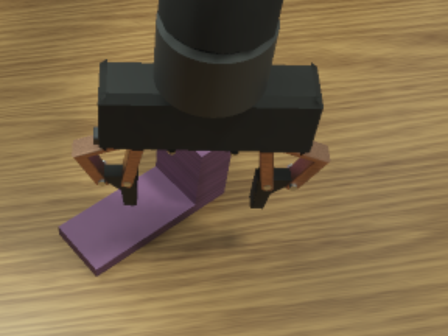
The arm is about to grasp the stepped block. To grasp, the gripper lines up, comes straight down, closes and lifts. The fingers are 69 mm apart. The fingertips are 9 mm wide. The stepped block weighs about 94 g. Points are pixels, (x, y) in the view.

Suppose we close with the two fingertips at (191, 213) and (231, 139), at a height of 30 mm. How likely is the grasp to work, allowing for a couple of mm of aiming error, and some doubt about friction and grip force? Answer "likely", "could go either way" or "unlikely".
unlikely
